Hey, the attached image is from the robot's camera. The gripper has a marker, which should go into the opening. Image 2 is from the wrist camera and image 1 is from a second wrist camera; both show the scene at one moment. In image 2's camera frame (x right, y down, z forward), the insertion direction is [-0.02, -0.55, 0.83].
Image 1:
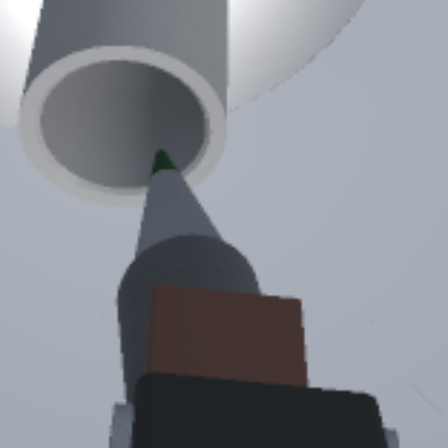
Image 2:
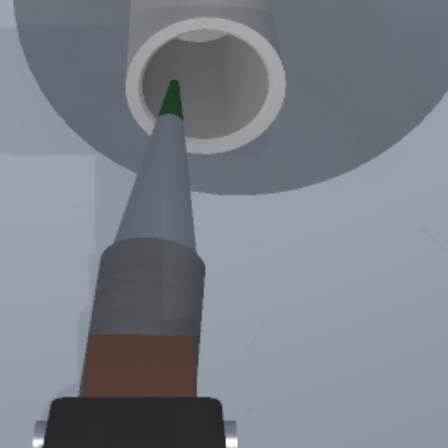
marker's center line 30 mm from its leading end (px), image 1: (178,246)
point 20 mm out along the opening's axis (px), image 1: (113,216)
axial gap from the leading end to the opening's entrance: 1.9 mm
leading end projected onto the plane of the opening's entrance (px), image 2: (174,77)
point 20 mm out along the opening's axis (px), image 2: (209,143)
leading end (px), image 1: (161,154)
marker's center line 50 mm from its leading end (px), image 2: (149,298)
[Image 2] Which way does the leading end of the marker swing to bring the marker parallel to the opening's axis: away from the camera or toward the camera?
away
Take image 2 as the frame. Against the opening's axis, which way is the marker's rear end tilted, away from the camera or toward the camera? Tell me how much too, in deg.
away, 16 deg
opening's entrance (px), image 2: (205,88)
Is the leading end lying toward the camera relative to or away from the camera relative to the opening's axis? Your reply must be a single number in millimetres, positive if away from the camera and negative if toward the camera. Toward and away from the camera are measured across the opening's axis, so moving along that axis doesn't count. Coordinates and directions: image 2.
-3.1
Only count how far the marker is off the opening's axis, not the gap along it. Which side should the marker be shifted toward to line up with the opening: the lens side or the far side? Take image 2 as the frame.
the far side
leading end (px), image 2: (174,82)
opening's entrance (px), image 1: (122,129)
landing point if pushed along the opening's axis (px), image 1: (161,147)
